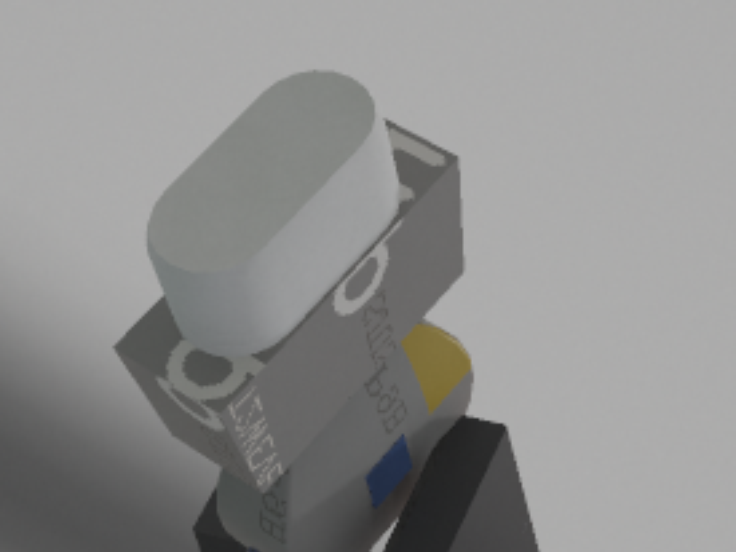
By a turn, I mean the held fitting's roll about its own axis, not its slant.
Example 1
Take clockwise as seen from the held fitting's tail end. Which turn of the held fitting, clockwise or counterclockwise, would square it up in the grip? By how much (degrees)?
clockwise, 17°
